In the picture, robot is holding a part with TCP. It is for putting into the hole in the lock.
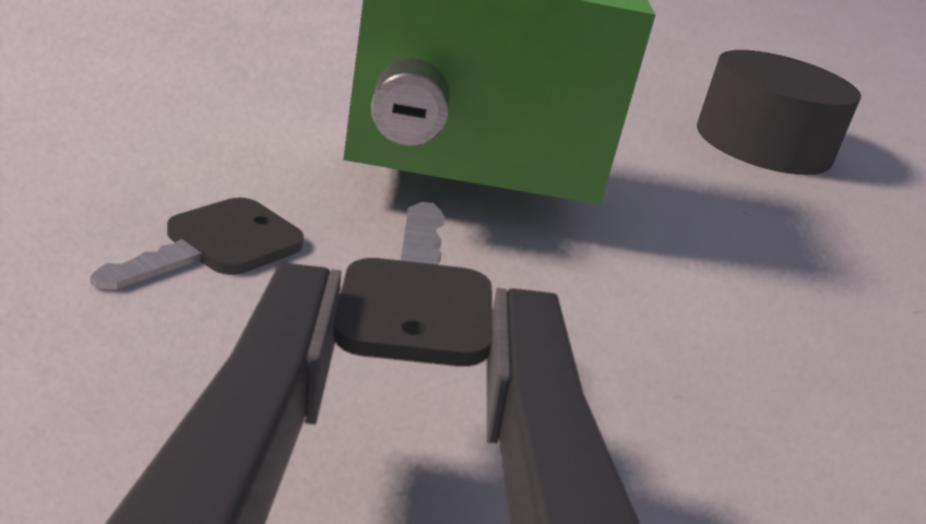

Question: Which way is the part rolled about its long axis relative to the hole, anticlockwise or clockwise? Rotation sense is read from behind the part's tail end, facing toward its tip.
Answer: anticlockwise

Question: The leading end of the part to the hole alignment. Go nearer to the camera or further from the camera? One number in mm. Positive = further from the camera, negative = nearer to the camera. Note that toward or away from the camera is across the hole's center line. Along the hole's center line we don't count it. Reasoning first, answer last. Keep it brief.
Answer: Tip at [427, 206], hole at [409, 110]
Gap along the axis ≈ 41.3 mm
Pushed straight in, it lands at [436, 125]
Its miss has a component of 10.5 px further from the camera
Scale that way ≈ 3.99 px/mm
Offset = 10.5 / 3.99 = 2.6 mm
=> -2.6

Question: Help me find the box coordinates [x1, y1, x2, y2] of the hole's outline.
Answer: [391, 103, 427, 118]

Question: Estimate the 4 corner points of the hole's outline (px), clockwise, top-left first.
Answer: [393, 103], [427, 109], [425, 118], [391, 112]

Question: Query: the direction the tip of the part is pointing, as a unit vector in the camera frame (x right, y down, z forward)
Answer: [0.01, -0.52, 0.86]

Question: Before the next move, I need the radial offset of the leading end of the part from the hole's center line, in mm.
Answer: 7.3
